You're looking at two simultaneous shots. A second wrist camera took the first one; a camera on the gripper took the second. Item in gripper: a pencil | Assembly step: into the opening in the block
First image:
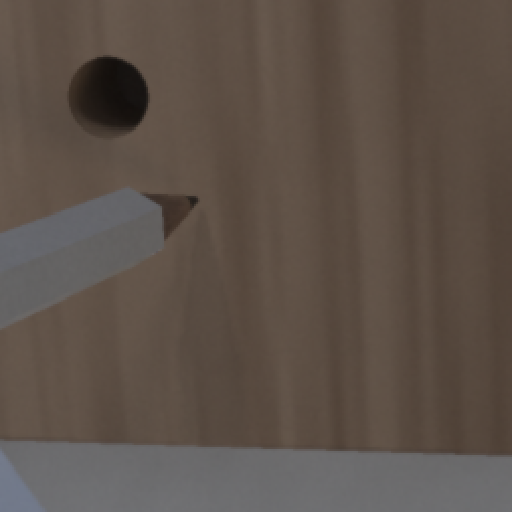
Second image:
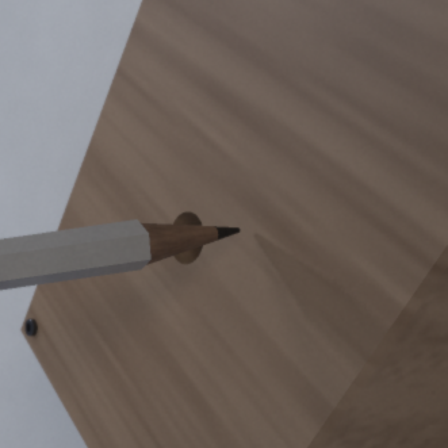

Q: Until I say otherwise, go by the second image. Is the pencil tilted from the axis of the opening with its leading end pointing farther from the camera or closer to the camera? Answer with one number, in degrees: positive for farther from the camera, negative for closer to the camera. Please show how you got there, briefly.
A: If it were straight, the pencil would be seen about 52° from end-on
It's seen about 61° from end-on
Its rear end leans 61 - 52 = 9° farther from the camera, so its leading end points closer to the camera
Final answer: -9
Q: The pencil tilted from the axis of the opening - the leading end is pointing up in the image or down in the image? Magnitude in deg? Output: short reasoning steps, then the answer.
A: Leading end at (238, 230)
30 mm back along its center line: (45, 258)
If it were straight, that would be at (56, 226)
The difference has a component of 32.8 px down in the image
At about 6.68 px/mm, that's 32.8 / 6.68 = 4.9 mm
Its rear end leans asin(4.9 / 30) = 9° that way, so its leading end points up in the image
Final answer: Up, 9 degrees
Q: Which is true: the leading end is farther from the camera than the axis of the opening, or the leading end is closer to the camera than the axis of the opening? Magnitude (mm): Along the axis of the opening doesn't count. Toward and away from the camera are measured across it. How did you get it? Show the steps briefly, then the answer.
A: The second image: leading end at (238, 230), opening at (186, 238)
The first image: leading end at (195, 200), opening at (107, 97)
Let g be the gap along the axis, d the offset away from the second image's camera, and s the offset downward in the second image
s ≈ -1.4 mm
In the second image it looks -7.1 mm out along the axis: 0.81 g + 0.58 d = -7.1
In the first image it looks 13.9 mm across the axis (down is positive): -0.98 d + 0.19 s = 13.9
Solving: g = 1.6 mm, d = -14.5 mm
Final answer: Closer, 14.5 mm
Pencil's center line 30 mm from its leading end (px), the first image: (56, 257)
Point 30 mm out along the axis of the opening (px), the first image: (20, 141)
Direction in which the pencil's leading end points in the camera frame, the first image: [0.56, -0.21, 0.80]
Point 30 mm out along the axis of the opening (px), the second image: (20, 234)
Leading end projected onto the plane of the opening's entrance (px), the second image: (248, 230)
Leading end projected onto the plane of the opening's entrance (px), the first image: (198, 197)
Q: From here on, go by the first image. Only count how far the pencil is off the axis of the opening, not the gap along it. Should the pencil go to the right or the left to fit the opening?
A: It should go to the left.
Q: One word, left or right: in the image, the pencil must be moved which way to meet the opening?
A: left
